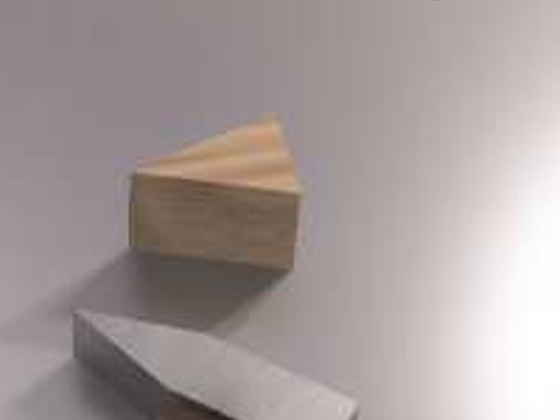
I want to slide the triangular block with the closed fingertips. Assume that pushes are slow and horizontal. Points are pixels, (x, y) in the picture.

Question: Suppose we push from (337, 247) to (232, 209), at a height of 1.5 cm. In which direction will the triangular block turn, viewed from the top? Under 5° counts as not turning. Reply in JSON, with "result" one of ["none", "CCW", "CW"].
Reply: {"result": "CW"}
